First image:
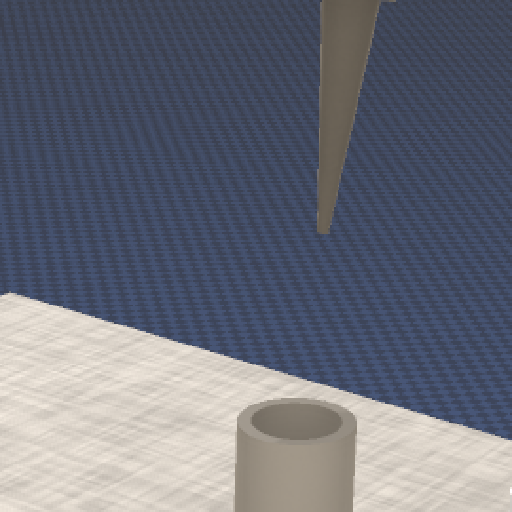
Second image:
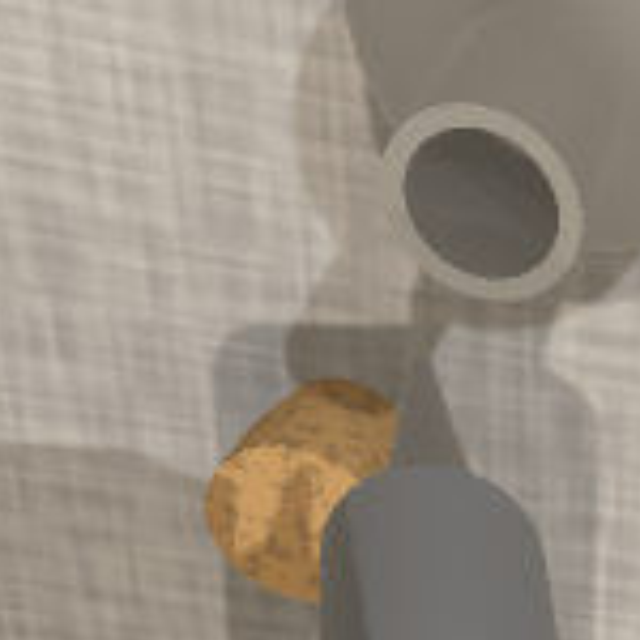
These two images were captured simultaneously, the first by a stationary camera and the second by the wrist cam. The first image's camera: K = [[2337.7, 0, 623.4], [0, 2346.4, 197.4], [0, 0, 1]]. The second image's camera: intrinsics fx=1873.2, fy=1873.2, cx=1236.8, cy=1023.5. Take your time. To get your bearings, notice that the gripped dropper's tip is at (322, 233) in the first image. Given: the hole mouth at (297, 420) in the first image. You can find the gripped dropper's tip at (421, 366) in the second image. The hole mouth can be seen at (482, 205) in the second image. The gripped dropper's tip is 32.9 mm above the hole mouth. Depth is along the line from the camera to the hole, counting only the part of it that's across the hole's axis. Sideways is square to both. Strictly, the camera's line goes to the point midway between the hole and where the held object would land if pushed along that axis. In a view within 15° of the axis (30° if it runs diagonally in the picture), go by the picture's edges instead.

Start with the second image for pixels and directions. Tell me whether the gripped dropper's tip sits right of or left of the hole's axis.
Right
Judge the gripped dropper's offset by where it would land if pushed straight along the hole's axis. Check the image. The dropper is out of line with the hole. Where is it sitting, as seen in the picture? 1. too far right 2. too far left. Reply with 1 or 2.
1
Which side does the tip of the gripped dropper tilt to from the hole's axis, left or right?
Left
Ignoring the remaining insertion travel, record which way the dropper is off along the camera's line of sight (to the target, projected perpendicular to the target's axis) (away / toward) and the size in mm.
Away, 3 mm
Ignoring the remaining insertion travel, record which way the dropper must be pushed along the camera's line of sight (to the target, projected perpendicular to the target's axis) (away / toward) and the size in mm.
Toward, 3 mm
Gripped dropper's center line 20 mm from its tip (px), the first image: (337, 107)
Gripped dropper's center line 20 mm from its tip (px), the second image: (428, 460)
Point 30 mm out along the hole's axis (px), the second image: (423, 317)
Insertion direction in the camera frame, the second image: [-0.12, -0.66, 0.74]
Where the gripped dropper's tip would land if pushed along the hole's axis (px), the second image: (486, 238)
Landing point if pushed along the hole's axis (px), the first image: (314, 425)
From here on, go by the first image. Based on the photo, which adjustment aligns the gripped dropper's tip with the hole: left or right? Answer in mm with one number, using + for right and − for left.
-3
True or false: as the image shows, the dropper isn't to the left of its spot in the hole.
True
